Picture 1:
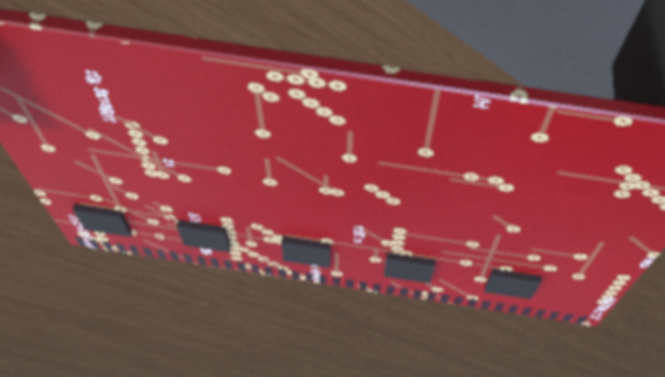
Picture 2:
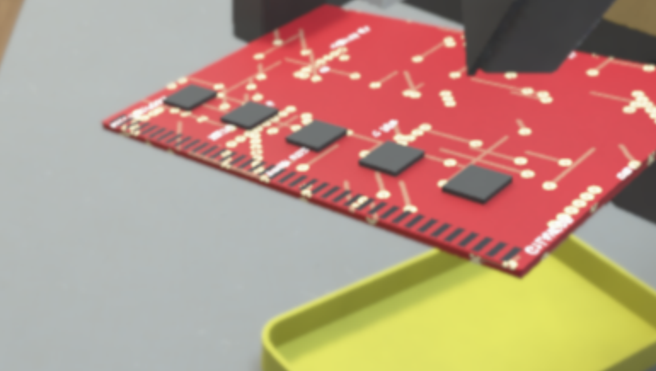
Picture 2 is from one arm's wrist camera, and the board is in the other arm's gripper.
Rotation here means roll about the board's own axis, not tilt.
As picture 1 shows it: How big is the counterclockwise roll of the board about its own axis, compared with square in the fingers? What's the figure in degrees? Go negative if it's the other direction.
-10
